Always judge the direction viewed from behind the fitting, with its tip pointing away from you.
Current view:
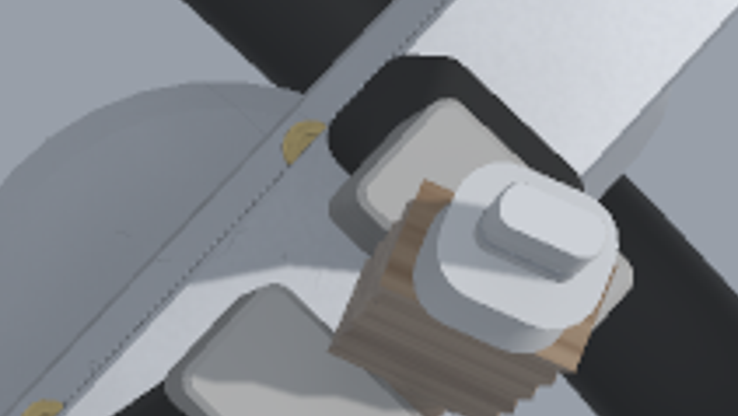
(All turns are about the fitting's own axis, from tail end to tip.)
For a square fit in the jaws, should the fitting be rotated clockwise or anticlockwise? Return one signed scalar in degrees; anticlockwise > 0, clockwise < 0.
19

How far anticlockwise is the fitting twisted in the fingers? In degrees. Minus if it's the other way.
-19
